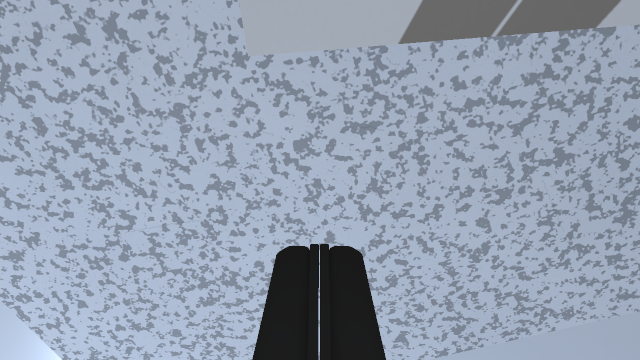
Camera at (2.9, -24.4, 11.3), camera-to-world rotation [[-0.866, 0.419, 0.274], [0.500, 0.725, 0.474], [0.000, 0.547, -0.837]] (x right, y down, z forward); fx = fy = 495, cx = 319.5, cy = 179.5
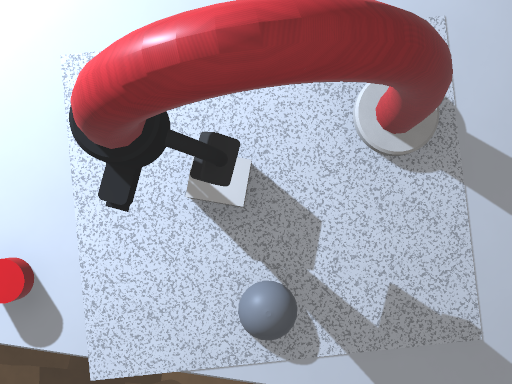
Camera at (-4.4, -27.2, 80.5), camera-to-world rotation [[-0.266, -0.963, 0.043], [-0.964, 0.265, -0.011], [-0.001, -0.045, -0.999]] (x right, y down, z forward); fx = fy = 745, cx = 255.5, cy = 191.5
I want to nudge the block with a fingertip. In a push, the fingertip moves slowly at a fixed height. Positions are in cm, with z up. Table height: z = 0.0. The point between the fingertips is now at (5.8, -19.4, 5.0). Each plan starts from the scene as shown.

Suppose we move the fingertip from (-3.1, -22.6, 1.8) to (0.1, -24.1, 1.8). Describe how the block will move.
It slides along with almost no turn.

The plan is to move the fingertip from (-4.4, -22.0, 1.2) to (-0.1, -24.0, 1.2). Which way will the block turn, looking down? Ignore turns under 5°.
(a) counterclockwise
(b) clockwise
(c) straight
c
